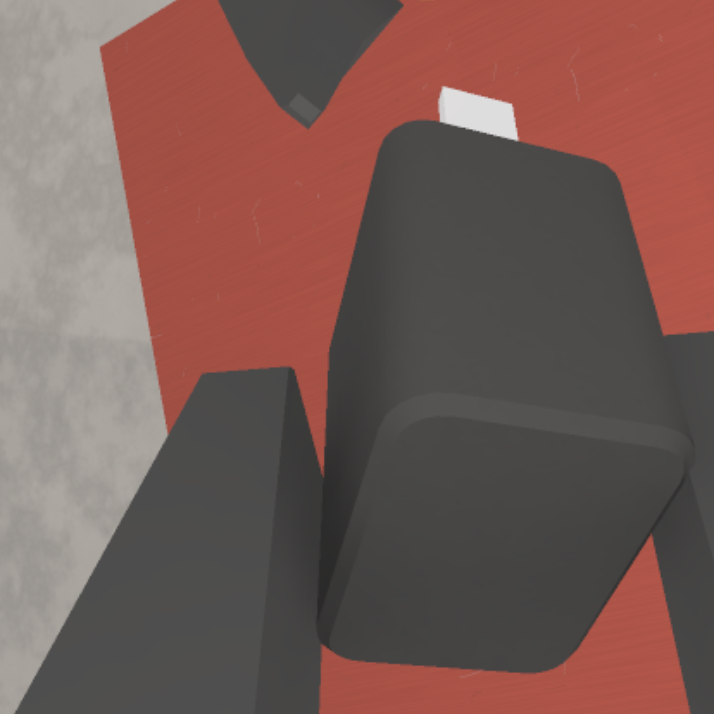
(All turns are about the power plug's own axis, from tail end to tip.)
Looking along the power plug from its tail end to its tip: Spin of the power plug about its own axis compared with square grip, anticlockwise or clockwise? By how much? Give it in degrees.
20° clockwise
